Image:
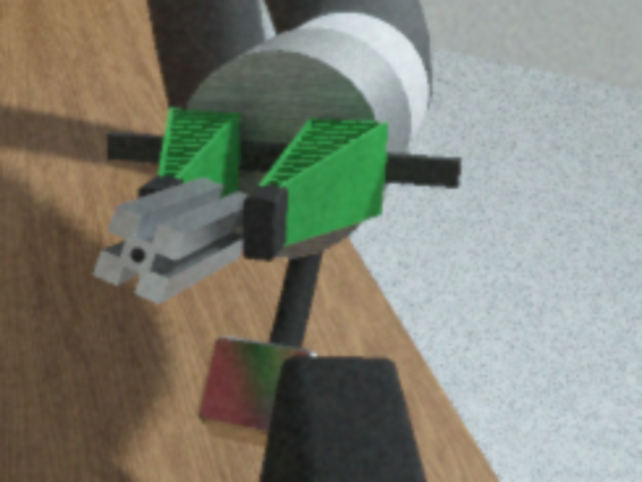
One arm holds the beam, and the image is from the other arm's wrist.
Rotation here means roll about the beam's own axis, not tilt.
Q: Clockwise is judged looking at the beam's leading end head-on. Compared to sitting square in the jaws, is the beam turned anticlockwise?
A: No
